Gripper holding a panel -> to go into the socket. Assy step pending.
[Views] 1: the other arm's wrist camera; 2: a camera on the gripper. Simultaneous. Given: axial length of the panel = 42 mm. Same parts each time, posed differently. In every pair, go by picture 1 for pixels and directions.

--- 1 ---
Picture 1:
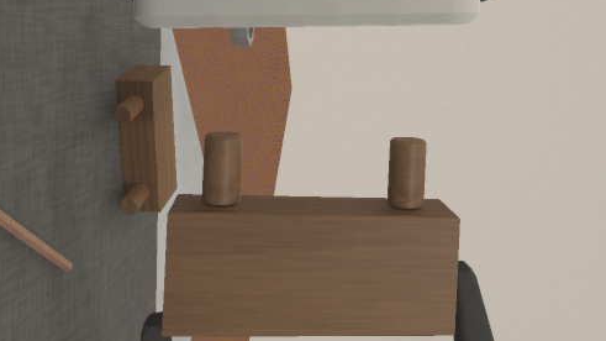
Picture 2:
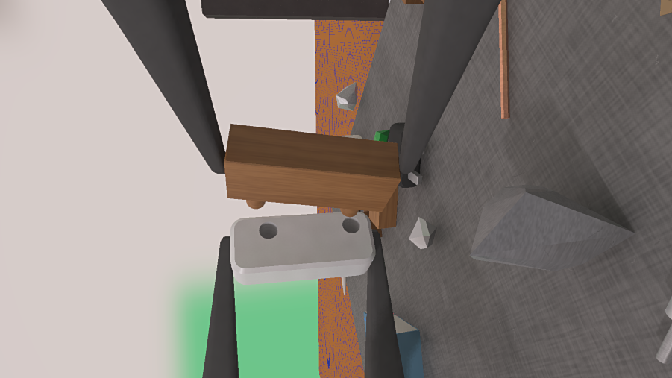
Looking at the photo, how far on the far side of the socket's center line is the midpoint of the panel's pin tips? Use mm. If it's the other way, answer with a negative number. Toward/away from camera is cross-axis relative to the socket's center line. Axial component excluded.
-0.7
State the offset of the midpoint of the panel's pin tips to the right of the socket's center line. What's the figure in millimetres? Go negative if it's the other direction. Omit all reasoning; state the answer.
5.2
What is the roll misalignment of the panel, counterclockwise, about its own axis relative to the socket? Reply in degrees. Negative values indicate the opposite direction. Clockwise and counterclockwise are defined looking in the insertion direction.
-8
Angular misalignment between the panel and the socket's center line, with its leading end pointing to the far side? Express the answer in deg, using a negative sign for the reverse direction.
0

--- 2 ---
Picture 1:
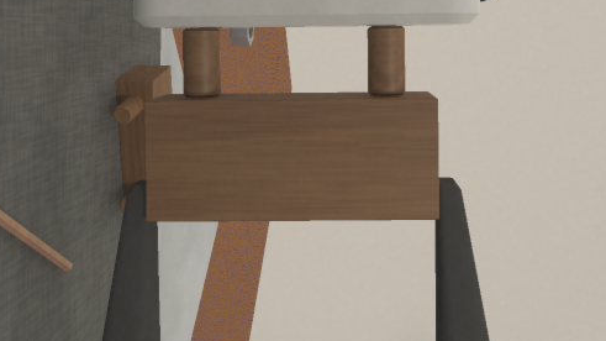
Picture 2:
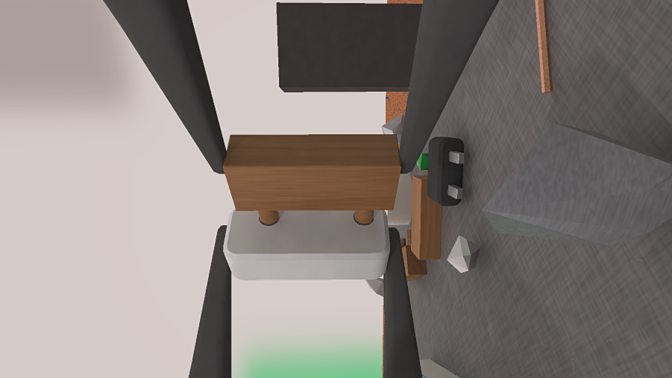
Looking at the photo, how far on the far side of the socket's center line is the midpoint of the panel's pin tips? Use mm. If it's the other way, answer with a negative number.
0.0
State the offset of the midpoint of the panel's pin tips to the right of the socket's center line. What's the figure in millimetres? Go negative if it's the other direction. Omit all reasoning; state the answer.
0.0
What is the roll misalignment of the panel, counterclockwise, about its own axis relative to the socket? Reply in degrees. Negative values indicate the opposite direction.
0
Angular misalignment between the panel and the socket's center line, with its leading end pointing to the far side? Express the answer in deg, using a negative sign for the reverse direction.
0

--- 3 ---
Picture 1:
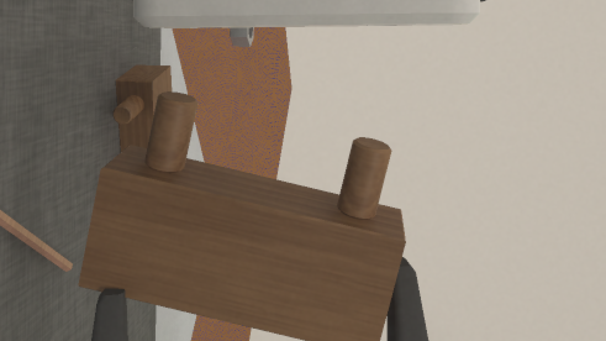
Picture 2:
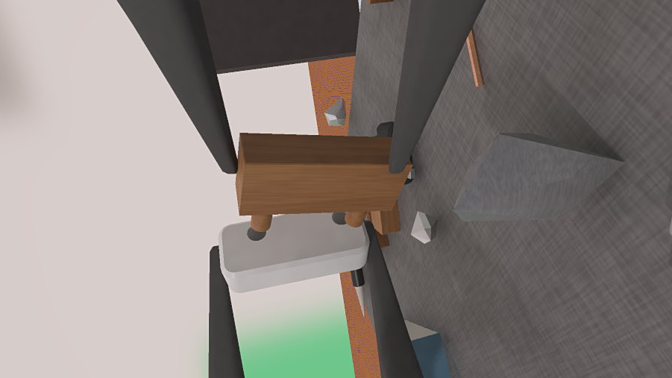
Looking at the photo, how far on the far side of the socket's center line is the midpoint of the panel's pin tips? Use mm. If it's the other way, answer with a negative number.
-11.7
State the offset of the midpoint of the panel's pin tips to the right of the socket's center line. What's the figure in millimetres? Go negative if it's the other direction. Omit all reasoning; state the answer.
-4.1
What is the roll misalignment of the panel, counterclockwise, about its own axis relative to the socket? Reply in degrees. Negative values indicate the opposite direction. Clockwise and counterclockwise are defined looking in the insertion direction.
0
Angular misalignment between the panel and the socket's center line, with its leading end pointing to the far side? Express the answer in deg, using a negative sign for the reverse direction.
-9

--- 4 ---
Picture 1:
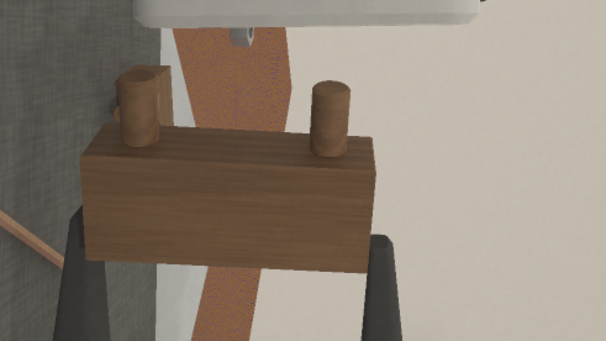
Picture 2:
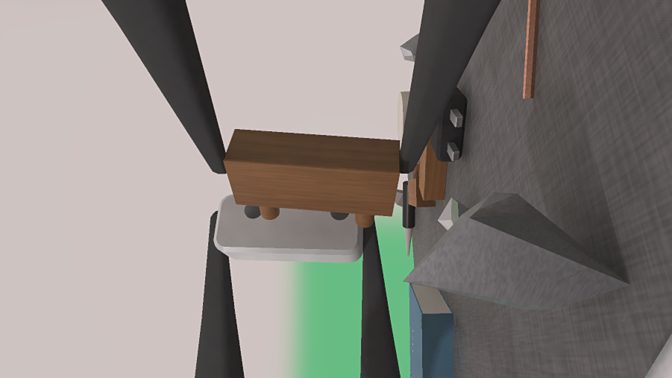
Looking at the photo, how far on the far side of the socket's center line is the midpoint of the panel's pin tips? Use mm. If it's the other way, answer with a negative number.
-5.4
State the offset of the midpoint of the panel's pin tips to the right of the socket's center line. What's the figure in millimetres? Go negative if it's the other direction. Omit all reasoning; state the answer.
-13.1
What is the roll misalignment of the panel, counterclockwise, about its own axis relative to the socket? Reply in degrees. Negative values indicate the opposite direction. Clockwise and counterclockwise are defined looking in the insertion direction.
-2
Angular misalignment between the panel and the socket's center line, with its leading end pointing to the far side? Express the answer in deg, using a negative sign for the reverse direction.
-19
